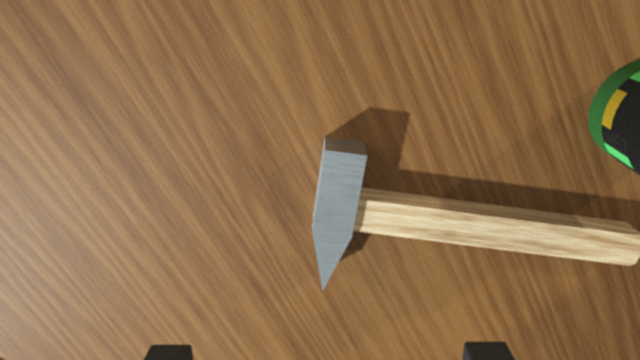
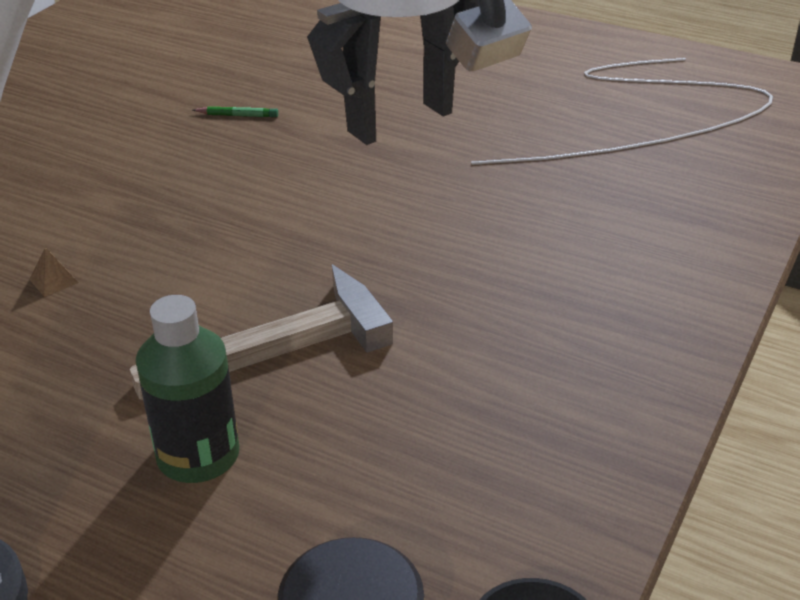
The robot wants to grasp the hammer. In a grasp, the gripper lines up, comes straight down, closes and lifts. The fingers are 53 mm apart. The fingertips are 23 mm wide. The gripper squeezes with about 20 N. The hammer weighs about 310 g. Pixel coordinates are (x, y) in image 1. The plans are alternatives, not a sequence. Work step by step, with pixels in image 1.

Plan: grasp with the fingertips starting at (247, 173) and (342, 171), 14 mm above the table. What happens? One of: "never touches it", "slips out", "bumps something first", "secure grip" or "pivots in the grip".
Way in: a finger hits the hammer at (344, 157).
Answer: bumps something first

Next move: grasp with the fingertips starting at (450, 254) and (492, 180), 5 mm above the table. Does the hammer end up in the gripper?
Way in: clear.
The fingers overlap it by 12 mm from their tips.
Width at the pads: 25 mm
Once gripped, the pads press on it head-on.
Weight: about 310 g
Center of mass: (354, 206), 71 mm horizontally from the middle of where it's gripped
The pads can hold that.
Answer: Yes

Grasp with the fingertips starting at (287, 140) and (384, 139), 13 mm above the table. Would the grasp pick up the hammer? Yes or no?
Way in: clear.
The fingers overlap it by 10 mm from their tips.
Width at the pads: 22 mm
Once gripped, the pads press on it head-on.
Weight: about 310 g
Center of mass: (354, 206), 36 mm horizontally from the middle of where it's gripped
The pads can hold that.
Answer: Yes

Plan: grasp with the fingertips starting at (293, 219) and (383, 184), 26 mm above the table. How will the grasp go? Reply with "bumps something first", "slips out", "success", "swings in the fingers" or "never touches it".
Way in: clear.
Between the pads: nothing. They close 4 mm short of it.
Answer: never touches it

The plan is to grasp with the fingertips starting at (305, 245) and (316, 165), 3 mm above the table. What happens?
Way in: a finger hits the hammer at (323, 264).
Answer: A finger hits the hammer on the way in.
